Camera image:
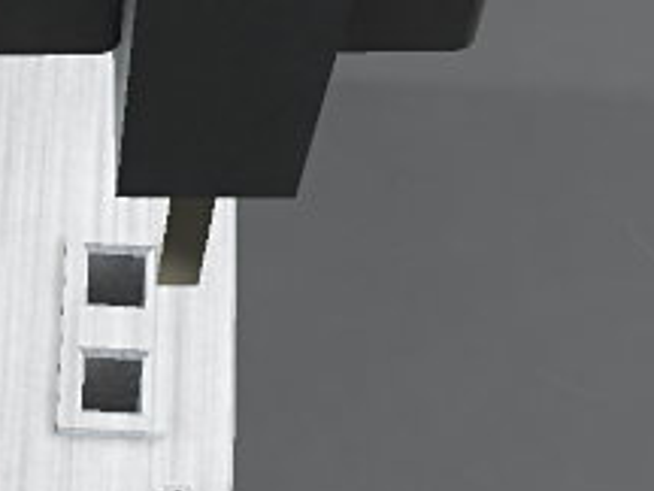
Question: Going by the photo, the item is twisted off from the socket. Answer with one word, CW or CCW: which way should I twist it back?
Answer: CW
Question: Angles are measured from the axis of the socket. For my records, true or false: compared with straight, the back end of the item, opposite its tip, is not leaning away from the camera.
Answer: True
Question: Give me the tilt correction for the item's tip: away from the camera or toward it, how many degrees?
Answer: Toward the camera, 2.1°
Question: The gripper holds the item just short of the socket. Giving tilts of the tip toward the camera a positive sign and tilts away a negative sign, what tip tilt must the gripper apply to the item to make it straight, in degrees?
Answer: +2.1°
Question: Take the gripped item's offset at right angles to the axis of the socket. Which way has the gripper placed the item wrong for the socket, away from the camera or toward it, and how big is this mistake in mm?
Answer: Toward the camera, 1.0 mm.
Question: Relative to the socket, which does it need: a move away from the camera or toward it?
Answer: away
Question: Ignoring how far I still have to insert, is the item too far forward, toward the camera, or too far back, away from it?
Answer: It's too far forward.
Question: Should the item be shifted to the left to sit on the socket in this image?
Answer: Yes
